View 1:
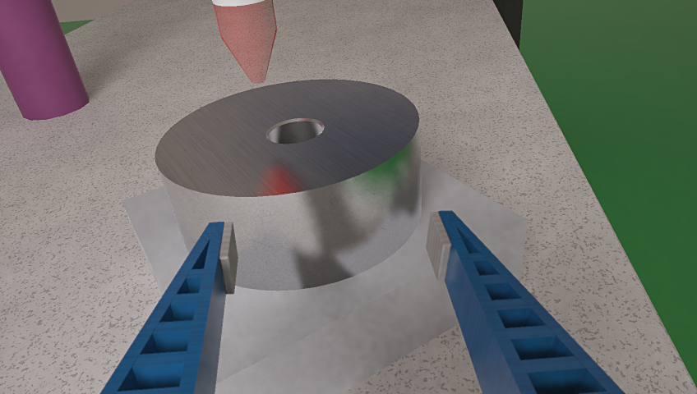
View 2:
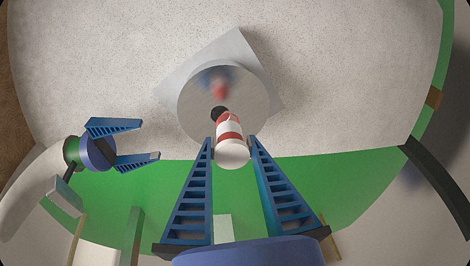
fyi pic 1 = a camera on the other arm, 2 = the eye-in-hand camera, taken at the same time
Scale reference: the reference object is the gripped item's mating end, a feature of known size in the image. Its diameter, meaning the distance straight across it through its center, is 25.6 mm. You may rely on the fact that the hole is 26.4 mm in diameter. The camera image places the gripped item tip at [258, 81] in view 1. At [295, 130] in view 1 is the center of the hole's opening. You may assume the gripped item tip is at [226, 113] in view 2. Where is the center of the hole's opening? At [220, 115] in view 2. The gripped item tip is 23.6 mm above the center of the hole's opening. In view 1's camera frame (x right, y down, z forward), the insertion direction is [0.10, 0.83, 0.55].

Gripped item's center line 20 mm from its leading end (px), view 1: [250, 39]
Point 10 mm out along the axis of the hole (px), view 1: [291, 111]
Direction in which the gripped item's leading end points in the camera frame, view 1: [0.08, 0.81, 0.58]
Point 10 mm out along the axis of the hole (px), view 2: [220, 118]
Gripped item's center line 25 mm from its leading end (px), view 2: [228, 124]
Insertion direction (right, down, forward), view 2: [-0.13, -0.56, 0.82]
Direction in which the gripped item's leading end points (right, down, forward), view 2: [-0.10, -0.58, 0.81]
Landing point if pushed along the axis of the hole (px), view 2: [225, 105]
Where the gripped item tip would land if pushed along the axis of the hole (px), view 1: [267, 126]

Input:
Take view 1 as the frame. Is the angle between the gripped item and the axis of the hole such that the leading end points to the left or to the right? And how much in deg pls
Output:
Left, 1°

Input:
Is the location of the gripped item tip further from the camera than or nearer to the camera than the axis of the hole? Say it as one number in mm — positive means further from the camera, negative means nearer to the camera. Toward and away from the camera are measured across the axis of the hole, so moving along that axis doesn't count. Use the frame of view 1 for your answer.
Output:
10.4

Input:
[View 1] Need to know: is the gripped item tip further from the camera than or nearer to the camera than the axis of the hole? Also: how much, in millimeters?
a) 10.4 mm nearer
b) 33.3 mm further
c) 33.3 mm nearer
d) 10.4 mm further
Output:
d

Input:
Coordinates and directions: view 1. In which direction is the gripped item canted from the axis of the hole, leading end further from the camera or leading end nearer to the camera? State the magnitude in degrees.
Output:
Further, 2°

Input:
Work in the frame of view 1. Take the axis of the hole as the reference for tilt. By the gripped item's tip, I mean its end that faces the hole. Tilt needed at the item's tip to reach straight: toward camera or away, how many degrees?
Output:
Toward, 2°

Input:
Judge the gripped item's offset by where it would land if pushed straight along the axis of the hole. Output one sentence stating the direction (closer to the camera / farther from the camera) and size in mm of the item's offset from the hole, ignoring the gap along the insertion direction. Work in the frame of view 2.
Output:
The item is 13.9 mm closer to the camera.
